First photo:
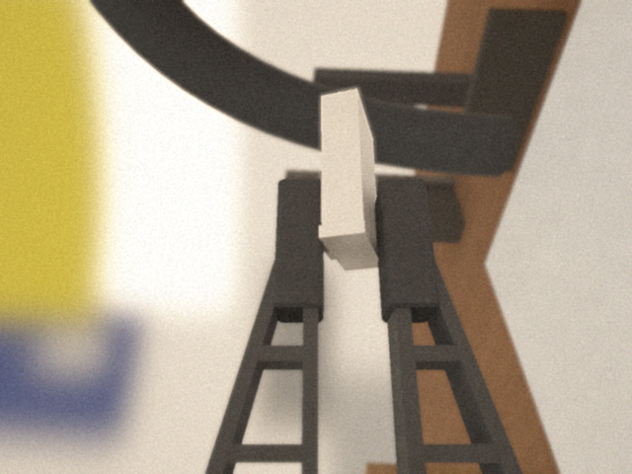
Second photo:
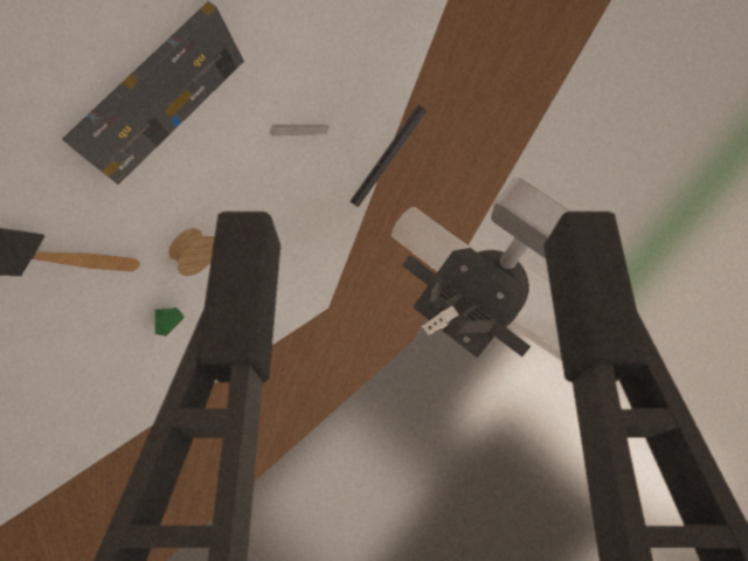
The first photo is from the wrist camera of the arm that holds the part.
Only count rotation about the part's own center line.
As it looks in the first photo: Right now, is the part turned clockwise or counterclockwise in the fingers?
Counterclockwise

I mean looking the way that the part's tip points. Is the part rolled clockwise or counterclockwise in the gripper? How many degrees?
17° counterclockwise

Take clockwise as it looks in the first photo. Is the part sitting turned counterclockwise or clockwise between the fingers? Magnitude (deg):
17° counterclockwise
